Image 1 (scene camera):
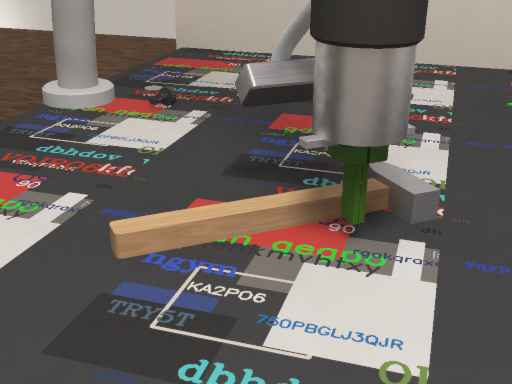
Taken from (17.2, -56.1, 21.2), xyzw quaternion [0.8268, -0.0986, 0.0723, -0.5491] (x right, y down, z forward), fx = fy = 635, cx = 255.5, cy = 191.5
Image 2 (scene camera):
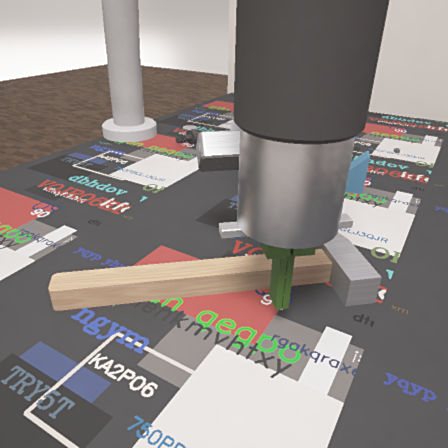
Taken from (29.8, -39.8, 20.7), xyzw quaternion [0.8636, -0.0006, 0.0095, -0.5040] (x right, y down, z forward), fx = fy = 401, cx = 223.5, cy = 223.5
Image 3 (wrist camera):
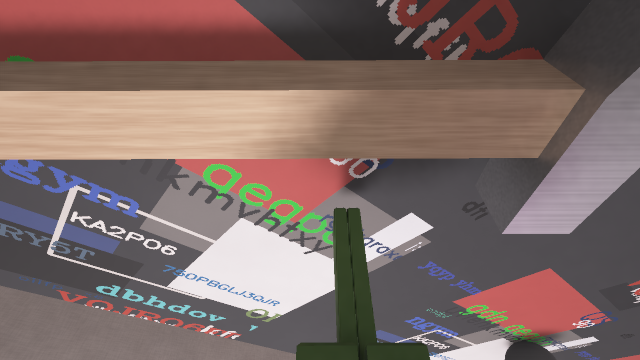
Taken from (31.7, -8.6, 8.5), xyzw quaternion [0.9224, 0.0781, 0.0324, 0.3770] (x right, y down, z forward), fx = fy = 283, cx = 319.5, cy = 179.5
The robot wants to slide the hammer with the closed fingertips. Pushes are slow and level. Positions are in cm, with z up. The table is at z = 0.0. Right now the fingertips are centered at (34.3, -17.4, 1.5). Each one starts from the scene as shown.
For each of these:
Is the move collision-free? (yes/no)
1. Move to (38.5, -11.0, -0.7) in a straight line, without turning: no
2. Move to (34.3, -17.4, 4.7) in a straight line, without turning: yes
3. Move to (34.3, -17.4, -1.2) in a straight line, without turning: no
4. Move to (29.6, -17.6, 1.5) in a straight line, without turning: yes
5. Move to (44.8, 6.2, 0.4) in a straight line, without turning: no
